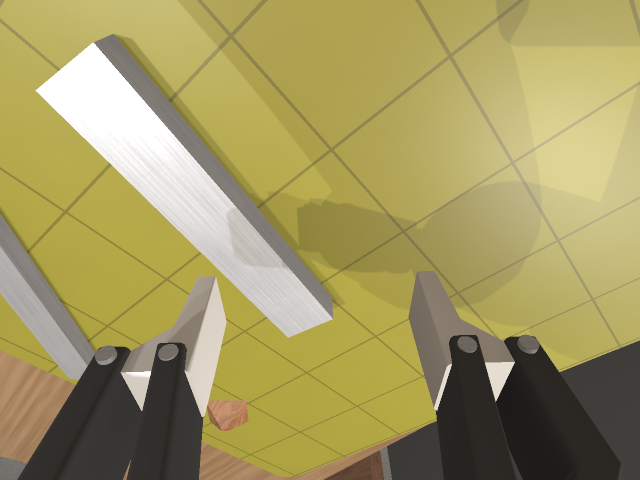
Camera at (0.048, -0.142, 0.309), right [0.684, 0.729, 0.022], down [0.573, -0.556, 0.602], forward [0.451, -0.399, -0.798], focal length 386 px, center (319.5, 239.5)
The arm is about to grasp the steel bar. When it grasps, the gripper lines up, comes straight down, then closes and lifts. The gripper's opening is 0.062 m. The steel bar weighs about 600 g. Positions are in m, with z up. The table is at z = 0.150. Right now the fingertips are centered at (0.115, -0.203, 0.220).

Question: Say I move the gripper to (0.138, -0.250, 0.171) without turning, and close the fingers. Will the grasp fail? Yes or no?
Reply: Yes

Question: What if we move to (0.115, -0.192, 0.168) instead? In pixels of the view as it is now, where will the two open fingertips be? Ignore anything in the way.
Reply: (260, 197) and (407, 194)

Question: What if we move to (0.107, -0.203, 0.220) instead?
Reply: (201, 287) and (397, 282)

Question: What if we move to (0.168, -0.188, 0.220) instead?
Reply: (360, 352) and (526, 347)

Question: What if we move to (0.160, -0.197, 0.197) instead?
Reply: (326, 307) and (474, 304)

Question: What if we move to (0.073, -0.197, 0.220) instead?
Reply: (109, 211) and (339, 206)

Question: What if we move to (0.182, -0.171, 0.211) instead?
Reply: (414, 328) and (573, 324)

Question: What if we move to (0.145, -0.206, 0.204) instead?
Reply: (284, 314) and (440, 310)

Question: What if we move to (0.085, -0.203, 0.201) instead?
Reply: (158, 211) and (346, 207)
